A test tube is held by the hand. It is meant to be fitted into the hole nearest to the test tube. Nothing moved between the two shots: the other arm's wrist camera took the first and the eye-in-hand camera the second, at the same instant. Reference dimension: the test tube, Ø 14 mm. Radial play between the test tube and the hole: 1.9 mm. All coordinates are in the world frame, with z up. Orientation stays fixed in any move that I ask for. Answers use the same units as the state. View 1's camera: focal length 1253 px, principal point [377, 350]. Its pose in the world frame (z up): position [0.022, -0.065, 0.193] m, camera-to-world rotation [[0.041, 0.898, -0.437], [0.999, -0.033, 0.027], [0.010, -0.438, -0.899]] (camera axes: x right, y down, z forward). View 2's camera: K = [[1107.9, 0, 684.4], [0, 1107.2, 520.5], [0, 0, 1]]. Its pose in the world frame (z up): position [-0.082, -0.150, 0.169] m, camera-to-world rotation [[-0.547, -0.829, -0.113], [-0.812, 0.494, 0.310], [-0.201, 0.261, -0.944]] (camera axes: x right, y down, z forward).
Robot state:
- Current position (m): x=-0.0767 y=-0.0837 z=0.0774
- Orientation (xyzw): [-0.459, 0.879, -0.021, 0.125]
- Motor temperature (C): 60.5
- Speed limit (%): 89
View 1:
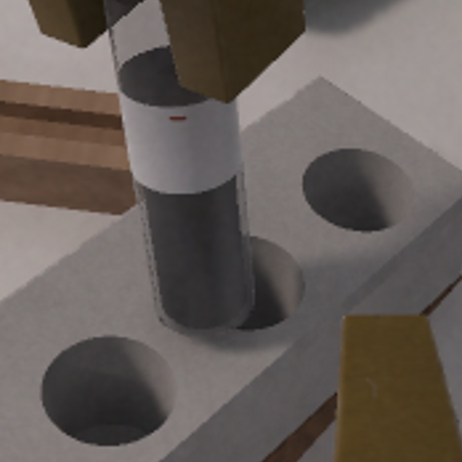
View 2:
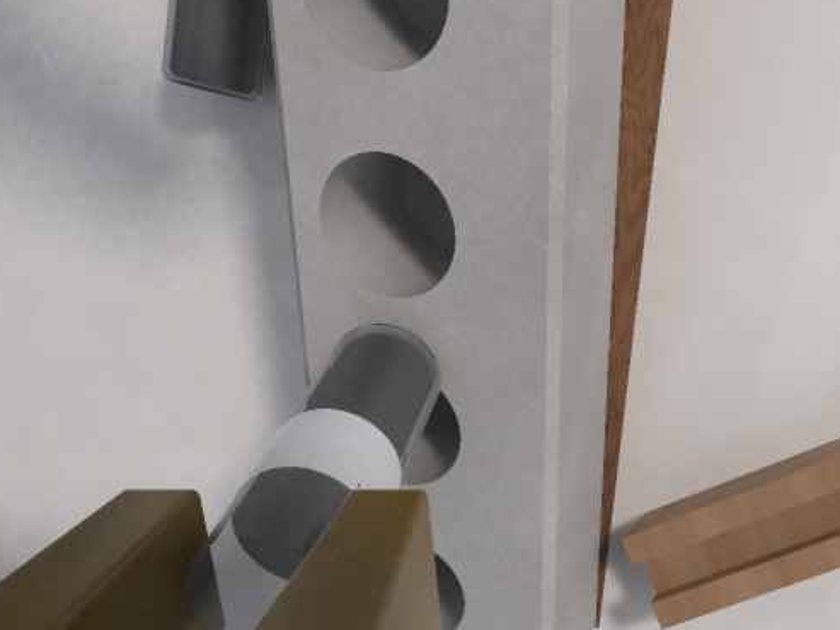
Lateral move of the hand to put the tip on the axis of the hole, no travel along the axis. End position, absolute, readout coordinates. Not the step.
x=-0.0830 y=-0.0784 z=0.0754
